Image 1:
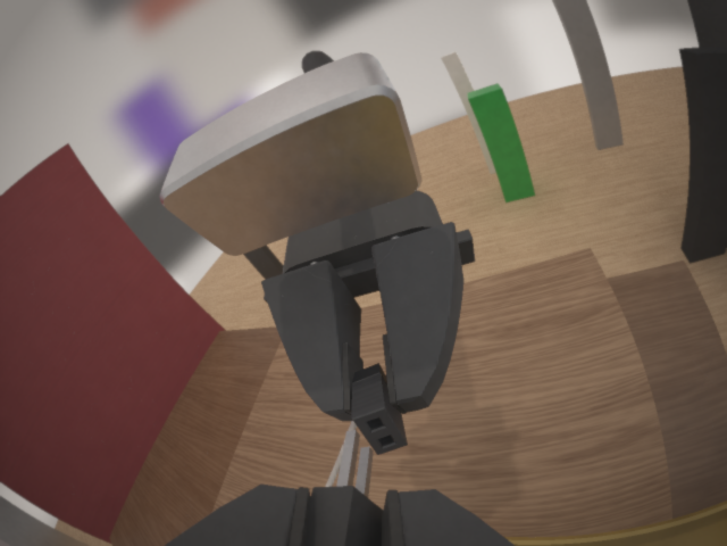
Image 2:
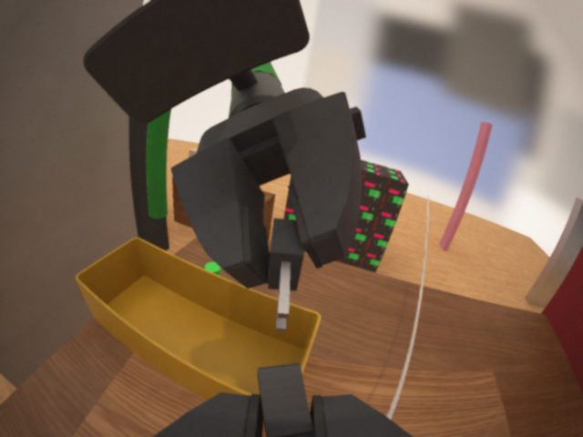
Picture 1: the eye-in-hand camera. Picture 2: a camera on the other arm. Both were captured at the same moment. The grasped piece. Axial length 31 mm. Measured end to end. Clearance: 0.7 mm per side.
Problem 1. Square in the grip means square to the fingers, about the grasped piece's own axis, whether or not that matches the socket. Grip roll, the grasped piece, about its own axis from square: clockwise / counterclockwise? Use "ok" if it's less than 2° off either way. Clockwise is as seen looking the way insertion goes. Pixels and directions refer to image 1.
counterclockwise

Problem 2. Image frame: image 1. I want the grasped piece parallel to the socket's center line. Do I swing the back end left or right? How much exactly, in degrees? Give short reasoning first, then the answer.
Tip at (360, 441)
20 mm back along its center line: (349, 517)
If it were straight, that would be at (361, 510)
The difference has a component of 13.7 px left
At about 5.06 px/mm, that's 13.7 / 5.06 = 2.7 mm
Its back end leans asin(2.7 / 20) = 8° that way, so its tip points right
Final answer: 8° right

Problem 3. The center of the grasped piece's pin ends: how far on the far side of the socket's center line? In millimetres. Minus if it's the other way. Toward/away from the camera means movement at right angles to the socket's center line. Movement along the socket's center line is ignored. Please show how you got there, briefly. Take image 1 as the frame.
Image 1: tip at (360, 441), socket at (381, 433)
Image 2: tip at (281, 323), socket at (276, 370)
Let g be the gap along the axis, d the offset away from image 1's camera, and s the offset to the right in image 1
s ≈ -5.5 mm
In image 1 it looks 1.5 mm out along the axis: 0.71 g + 0.7 d + 0.03 s = 1.5
In image 2 it looks 11.3 mm out along the axis: 0.99 g - 0.12 d - 0.04 s = 11.3
Solving: g = 10.2 mm, d = -8.0 mm
Final answer: -8.0

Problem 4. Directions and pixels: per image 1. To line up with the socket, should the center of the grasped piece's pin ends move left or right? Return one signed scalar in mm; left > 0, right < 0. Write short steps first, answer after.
Tip at (360, 441), socket at (381, 433)
Gap along the axis ≈ 10.3 mm
Pushed straight in, it lands at (359, 414)
Its miss has a component of 19.9 px left
Scale that way ≈ 3.64 px/mm
Offset = 19.9 / 3.64 = 5.5 mm
Final answer: -5.5

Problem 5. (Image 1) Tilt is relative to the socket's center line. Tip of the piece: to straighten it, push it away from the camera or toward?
Away

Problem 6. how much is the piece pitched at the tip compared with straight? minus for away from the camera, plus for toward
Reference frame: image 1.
+12°
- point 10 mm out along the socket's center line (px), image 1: (383, 459)
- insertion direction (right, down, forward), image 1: [-0.01, -0.24, 0.97]
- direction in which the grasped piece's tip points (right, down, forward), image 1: [0.12, -0.44, 0.89]
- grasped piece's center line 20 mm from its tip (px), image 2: (285, 263)
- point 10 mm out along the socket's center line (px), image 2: (271, 335)
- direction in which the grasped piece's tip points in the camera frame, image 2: [-0.03, 0.61, -0.79]
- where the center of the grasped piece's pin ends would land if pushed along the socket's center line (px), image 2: (288, 363)

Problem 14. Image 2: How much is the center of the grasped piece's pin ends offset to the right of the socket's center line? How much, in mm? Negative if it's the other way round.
3.2
